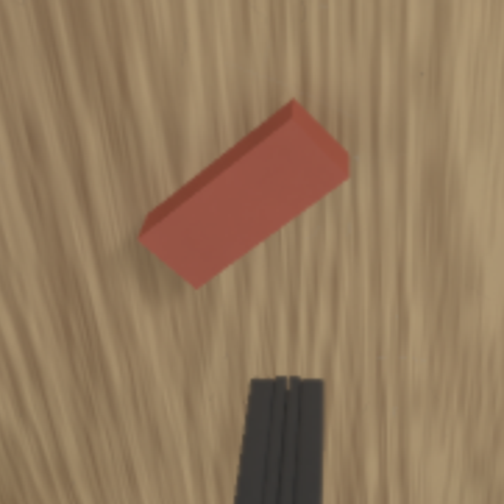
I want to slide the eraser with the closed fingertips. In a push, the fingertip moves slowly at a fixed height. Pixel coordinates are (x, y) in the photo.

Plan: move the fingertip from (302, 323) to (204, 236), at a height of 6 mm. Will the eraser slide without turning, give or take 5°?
No.
